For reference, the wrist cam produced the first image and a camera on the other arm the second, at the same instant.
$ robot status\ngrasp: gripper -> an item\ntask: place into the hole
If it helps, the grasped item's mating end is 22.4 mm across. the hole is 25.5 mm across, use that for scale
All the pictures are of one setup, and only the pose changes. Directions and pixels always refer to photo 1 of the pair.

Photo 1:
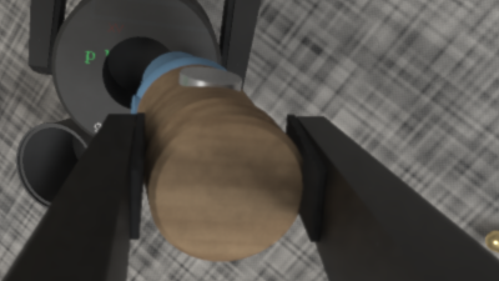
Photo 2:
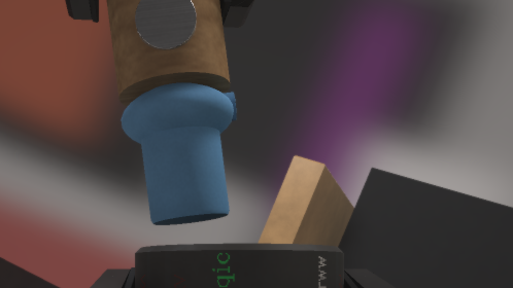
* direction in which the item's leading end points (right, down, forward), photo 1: [-0.11, -0.35, 0.93]
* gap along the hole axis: 8 mm

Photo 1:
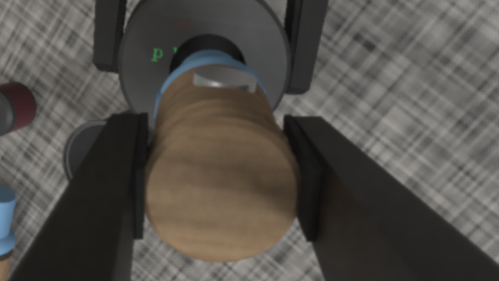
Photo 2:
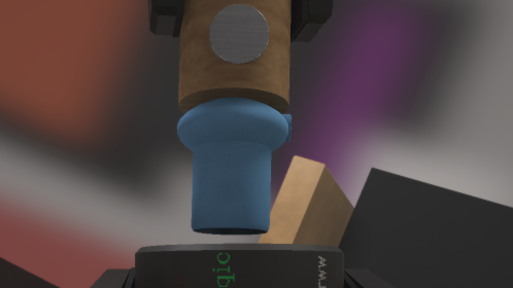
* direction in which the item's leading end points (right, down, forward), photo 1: [0.05, -0.37, 0.93]
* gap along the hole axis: 5 mm
